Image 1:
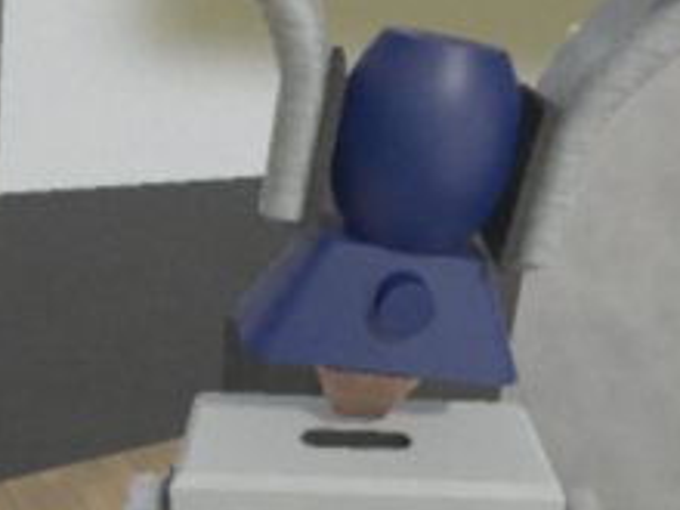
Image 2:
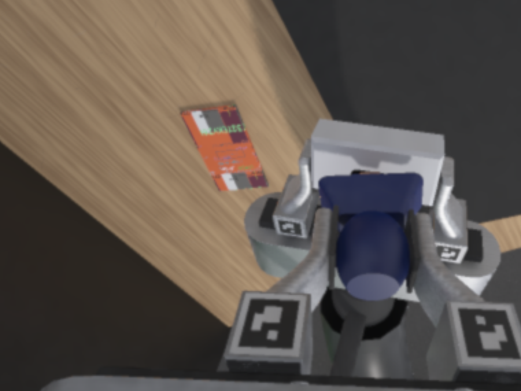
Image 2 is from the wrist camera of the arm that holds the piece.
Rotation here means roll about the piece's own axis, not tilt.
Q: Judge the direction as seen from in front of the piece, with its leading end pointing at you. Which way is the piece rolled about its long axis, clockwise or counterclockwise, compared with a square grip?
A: clockwise
